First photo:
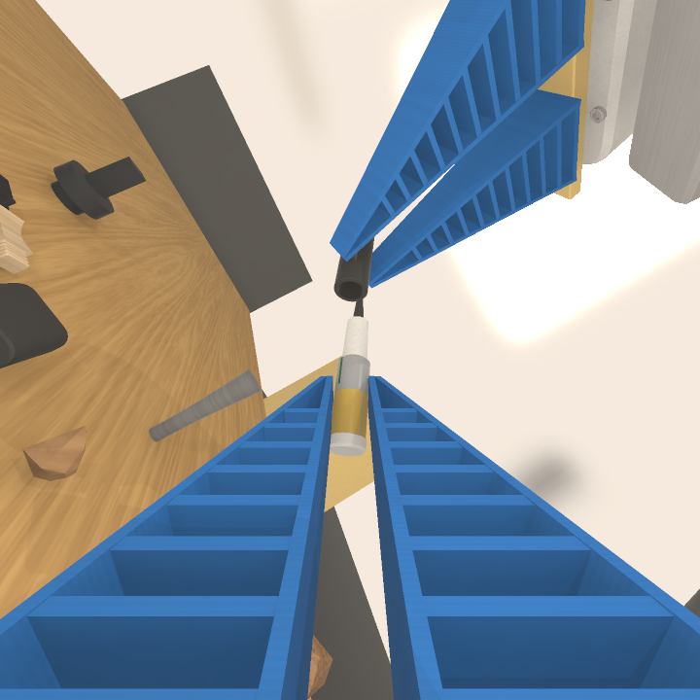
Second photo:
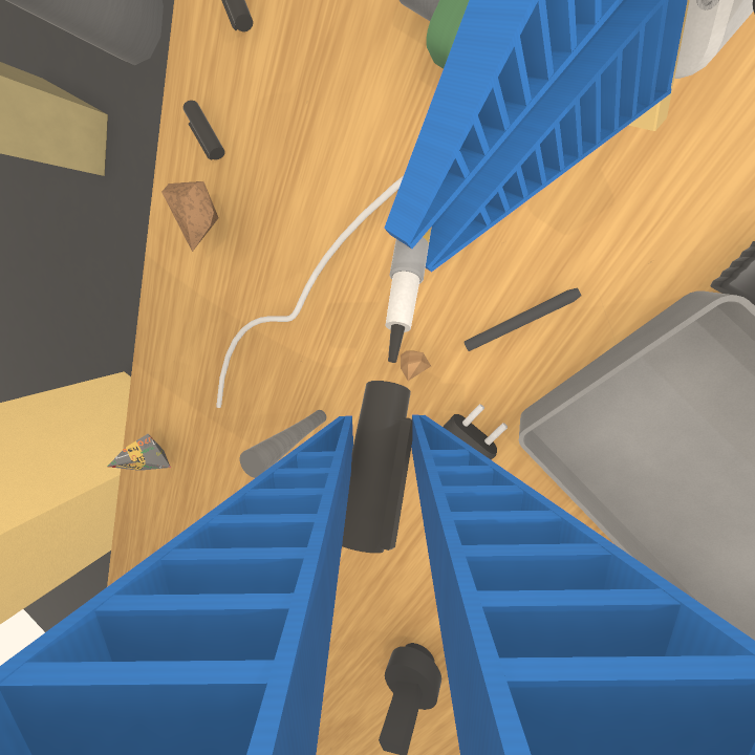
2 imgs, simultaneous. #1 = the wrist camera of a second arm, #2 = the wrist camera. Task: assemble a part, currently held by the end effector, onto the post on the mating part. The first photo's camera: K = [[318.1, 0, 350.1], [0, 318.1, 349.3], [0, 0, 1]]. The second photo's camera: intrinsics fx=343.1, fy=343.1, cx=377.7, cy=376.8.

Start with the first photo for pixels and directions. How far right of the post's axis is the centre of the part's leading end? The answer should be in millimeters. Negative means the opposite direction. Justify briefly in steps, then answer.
Leading end at (350, 290), post at (359, 300)
Gap along the axis ≈ 5.9 mm
Pushed straight on, it lands at (349, 303)
Its miss has a component of 10.2 px left
Scale that way ≈ 3.01 px/mm
Offset = 10.2 / 3.01 = 3.4 mm
Final answer: -3.4
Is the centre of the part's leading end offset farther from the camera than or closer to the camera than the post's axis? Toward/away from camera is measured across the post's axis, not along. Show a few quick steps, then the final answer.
The first photo: leading end at (350, 290), post at (359, 300)
The second photo: leading end at (388, 387), post at (392, 361)
Let g be the gap along the axis, d the offset away from the first photo's camera, and s the offset to the right in the first photo
s ≈ -3.4 mm
In the first photo it looks 3.0 mm out along the axis: 0.75 g - 0.67 d - 0.01 s = 3.0
In the second photo it looks 6.9 mm out along the axis: 0.96 g + 0.17 d - 0.24 s = 6.9
Solving: g = 5.9 mm, d = 2.2 mm
Final answer: Farther
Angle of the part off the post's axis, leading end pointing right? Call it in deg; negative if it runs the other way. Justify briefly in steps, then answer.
Leading end at (350, 290)
10 mm back along its center line: (353, 270)
If it were straight, that would be at (352, 270)
The difference has a component of 1.0 px right
At about 2.76 px/mm, that's 1.0 / 2.76 = 0.4 mm
Its rear end leans asin(0.4 / 10) = 2° that way, so its leading end points left
Final answer: -2
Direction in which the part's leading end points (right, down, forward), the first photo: [-0.12, 0.83, -0.54]
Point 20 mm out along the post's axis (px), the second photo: (379, 439)
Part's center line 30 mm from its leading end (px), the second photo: (365, 507)
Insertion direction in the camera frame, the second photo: [0.17, -0.95, 0.25]
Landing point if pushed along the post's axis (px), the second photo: (392, 365)
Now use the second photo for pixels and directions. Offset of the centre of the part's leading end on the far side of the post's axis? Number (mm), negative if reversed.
+4.1
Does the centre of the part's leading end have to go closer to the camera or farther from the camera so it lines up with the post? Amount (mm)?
Closer, 4.1 mm
